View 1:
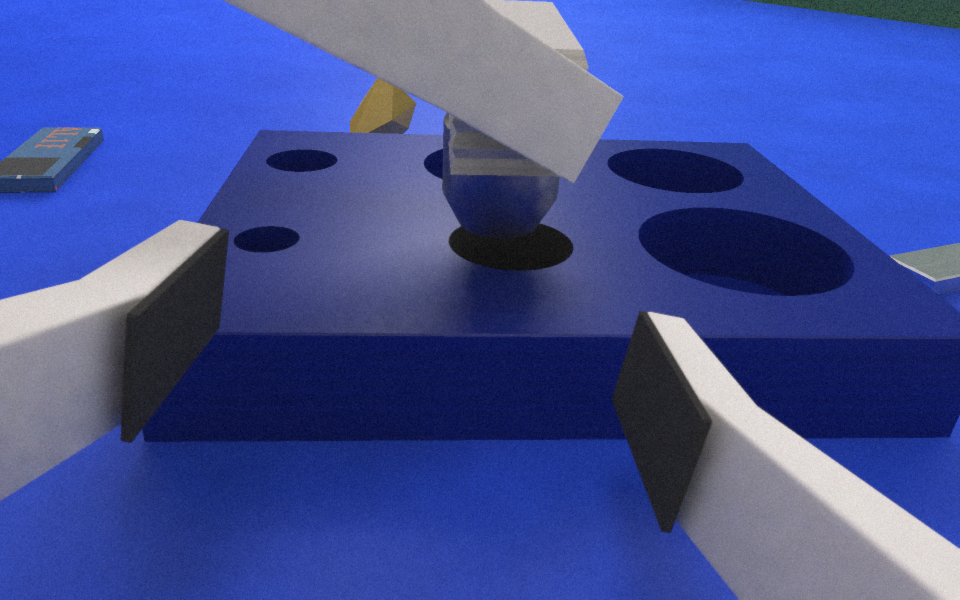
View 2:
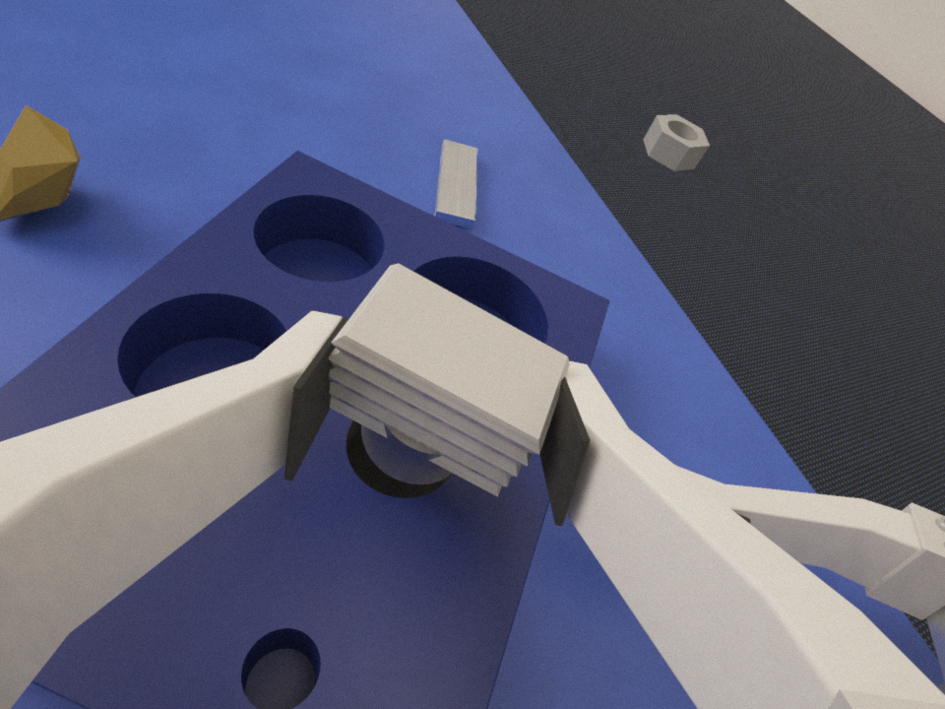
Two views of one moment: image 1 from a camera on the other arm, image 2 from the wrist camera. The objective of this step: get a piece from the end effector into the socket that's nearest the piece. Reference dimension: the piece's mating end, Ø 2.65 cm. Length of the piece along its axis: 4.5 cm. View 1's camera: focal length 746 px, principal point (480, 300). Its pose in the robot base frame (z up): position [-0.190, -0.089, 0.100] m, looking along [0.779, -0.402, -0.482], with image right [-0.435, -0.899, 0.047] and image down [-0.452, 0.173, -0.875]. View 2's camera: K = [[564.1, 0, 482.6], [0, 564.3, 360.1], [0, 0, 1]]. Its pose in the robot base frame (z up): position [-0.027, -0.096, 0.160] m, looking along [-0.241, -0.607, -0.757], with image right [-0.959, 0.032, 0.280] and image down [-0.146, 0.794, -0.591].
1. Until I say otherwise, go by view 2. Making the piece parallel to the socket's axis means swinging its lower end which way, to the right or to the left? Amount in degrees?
right, 4 degrees

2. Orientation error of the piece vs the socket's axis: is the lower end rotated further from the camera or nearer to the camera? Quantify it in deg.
further, 1 degree

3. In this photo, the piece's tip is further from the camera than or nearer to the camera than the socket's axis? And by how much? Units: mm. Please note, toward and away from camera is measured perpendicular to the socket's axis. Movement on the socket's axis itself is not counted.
nearer, 3.9 mm

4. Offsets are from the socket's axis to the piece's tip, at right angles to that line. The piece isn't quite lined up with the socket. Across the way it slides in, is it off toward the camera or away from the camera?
toward
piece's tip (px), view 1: (498, 219)
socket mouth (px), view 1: (510, 242)
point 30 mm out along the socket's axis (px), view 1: (519, 119)
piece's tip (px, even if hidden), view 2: (408, 446)
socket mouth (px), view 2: (403, 445)
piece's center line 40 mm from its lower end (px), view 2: (457, 360)
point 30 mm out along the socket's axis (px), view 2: (426, 382)
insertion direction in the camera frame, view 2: [-0.28, 0.59, 0.76]
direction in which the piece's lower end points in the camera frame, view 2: [-0.35, 0.55, 0.76]
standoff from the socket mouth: 6.8 mm
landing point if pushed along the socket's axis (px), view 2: (403, 458)
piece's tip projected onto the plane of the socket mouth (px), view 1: (496, 245)
